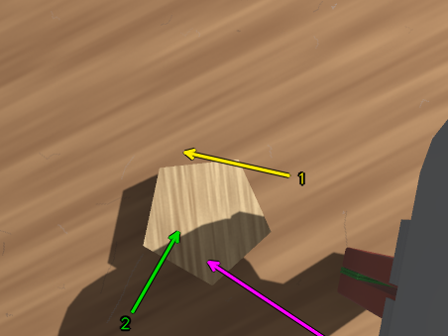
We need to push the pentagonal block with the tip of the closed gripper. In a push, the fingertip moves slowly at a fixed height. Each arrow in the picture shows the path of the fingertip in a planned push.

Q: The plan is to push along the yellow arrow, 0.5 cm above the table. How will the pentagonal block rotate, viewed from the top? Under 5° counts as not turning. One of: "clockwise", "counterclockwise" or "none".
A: counterclockwise
